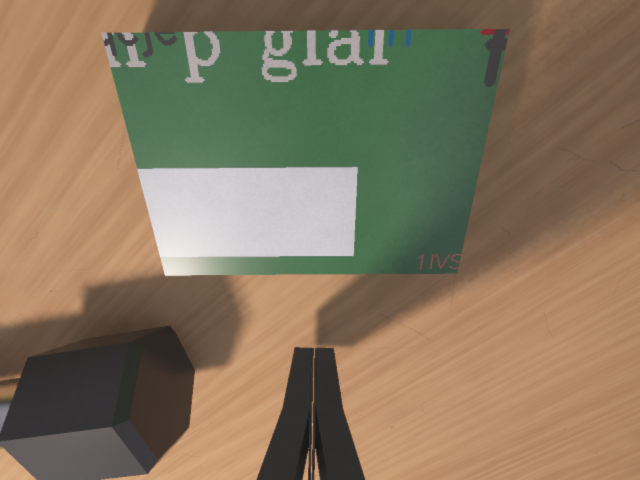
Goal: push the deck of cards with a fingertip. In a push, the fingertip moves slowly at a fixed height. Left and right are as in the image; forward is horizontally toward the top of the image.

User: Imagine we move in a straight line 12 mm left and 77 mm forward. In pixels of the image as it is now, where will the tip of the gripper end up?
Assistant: (266, 166)

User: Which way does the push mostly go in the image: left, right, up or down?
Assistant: up

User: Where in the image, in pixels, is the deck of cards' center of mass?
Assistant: (309, 163)

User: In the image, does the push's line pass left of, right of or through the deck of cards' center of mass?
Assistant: Left of it

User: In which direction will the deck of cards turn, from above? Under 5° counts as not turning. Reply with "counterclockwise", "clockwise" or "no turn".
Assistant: clockwise
